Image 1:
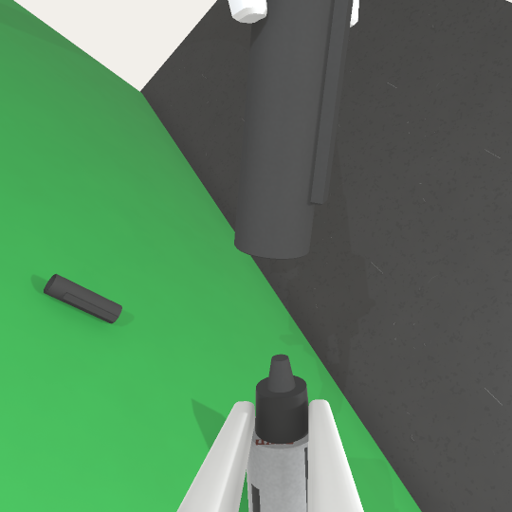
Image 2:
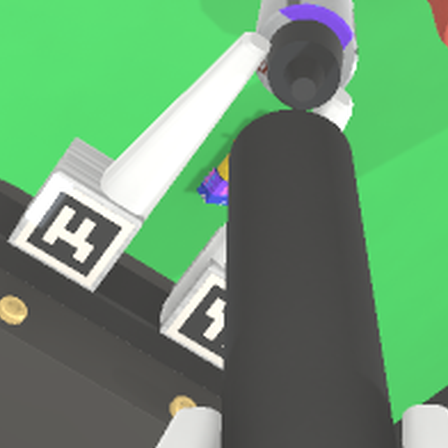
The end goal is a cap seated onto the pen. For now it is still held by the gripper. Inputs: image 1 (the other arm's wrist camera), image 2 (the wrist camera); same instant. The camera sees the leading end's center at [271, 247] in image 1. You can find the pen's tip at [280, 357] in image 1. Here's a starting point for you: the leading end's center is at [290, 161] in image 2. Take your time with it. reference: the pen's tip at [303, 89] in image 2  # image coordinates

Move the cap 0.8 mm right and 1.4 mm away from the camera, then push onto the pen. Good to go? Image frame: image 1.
Not yet. Tilt the cap's back end 8 deg left and 7 deg away from the camera, pivoting on its leading end. Then make that move, and slide it straight on.
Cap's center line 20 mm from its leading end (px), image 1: [281, 155]
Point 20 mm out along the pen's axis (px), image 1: [276, 272]
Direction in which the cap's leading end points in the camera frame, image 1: [-0.11, 0.96, 0.25]
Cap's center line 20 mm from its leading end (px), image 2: [296, 257]
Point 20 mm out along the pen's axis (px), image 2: [301, 138]
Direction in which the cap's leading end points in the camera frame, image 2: [-0.08, -0.43, 0.90]
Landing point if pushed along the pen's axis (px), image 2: [294, 94]
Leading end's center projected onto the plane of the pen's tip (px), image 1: [276, 360]
